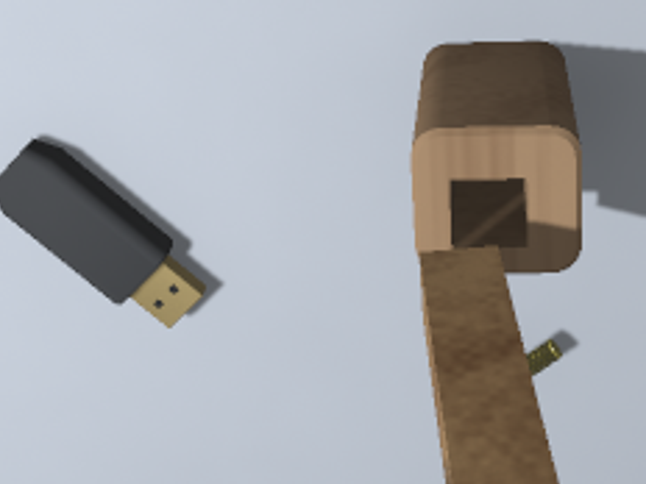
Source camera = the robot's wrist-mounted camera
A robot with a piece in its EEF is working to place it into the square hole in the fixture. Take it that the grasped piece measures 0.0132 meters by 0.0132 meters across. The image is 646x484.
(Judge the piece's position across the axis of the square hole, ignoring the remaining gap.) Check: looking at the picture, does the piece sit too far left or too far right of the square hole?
Too far left
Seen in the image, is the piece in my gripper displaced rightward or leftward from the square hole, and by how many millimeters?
Leftward, 4.8 mm
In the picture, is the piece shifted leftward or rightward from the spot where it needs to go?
It's shifted leftward.
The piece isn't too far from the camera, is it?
Yes, it is.
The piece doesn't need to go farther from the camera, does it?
No, it doesn't.
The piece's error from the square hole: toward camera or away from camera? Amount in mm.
Away from camera, 7.1 mm.
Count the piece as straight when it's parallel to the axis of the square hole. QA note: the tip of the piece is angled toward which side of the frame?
Left
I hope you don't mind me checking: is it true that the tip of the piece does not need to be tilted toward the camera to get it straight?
Yes
